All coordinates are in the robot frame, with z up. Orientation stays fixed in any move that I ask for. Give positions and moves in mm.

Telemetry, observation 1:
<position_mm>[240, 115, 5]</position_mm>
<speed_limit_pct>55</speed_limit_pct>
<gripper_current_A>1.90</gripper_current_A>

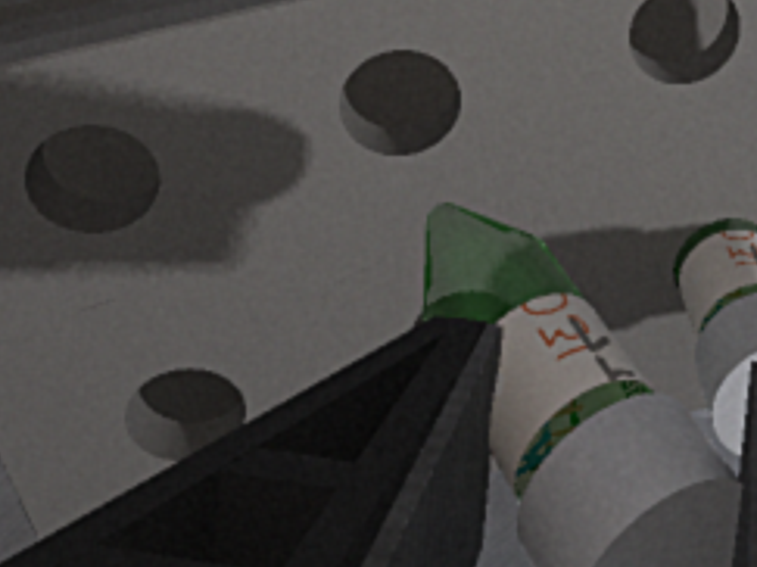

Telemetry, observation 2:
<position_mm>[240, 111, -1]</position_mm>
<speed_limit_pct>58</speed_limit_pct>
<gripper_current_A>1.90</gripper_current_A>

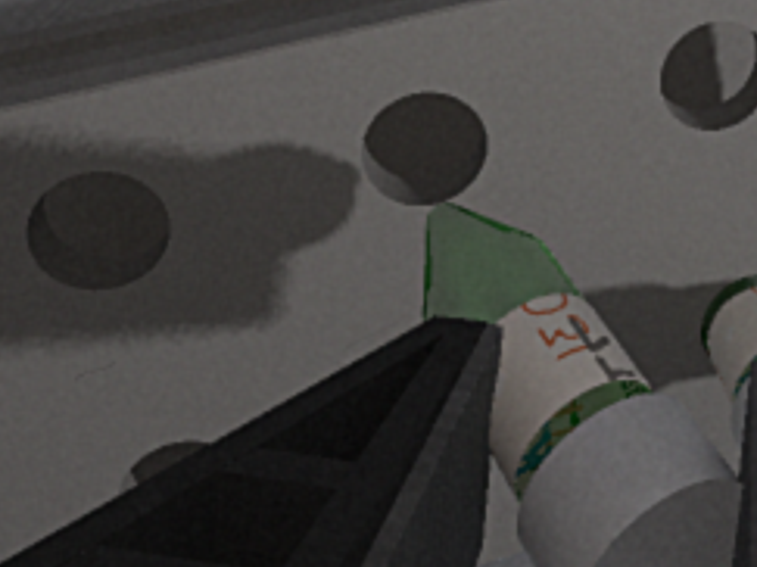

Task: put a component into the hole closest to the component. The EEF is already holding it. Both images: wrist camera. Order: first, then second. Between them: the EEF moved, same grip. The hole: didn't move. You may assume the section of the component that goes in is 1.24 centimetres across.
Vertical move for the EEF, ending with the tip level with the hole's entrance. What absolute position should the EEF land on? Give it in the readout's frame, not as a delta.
[240, 111, -11]

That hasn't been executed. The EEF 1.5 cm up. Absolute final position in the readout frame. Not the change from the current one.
[240, 111, 14]
